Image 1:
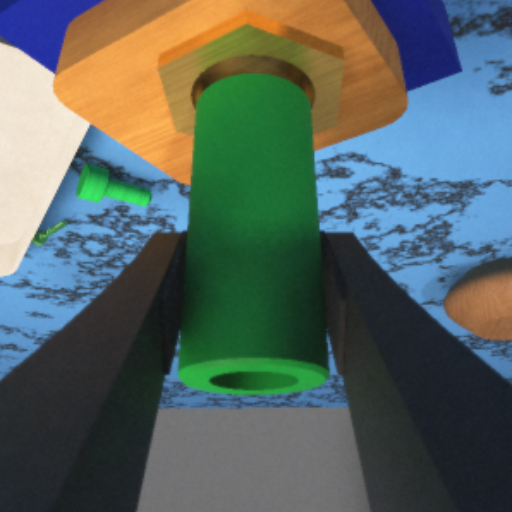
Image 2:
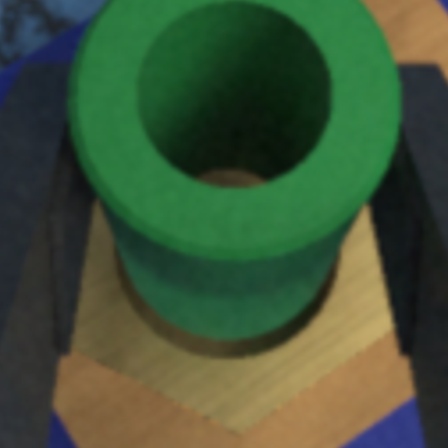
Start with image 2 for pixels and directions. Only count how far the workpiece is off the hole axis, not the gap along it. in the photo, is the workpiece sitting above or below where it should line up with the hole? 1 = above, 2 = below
1
